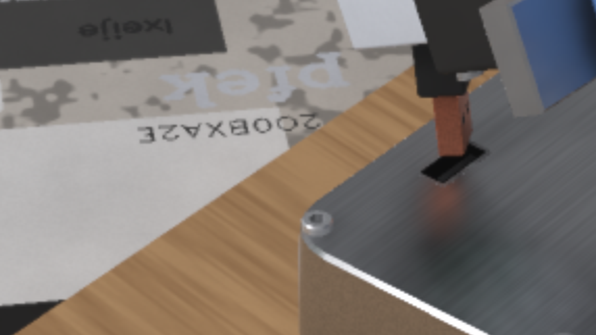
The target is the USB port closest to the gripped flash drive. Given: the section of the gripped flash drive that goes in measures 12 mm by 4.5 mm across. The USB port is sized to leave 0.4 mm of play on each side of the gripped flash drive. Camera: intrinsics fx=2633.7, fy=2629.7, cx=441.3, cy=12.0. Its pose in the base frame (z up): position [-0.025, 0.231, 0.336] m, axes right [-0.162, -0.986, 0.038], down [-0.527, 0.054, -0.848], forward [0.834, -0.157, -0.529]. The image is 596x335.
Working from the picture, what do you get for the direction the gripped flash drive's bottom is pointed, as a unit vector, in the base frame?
[-0.26, -0.10, -0.96]
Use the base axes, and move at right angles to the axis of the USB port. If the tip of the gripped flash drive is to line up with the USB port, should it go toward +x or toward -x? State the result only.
-x
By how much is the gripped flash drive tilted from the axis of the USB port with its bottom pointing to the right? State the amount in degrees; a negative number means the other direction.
8.8
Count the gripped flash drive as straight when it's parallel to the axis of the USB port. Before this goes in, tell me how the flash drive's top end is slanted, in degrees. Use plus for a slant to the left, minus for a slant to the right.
+8.8°
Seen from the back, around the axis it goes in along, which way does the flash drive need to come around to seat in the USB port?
Clockwise
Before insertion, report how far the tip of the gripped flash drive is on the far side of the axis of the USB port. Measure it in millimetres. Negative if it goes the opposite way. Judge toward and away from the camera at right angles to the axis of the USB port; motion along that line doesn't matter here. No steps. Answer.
3.1
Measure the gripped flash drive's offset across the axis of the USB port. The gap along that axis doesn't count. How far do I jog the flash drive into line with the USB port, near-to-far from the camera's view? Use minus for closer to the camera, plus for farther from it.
-3.1 mm
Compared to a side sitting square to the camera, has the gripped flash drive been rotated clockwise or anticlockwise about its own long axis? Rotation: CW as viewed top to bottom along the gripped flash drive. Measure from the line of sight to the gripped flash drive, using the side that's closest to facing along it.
Clockwise
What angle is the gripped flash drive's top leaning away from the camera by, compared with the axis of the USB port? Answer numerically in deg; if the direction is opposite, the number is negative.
13.9
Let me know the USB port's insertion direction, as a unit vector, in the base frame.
[0.00, 0.00, -1.00]
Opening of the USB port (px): (453, 162)
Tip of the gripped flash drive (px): (456, 143)
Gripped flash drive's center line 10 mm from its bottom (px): (450, 90)
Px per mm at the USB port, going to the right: 5.7
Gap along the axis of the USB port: 1.8 mm
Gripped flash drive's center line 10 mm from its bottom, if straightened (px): (458, 96)
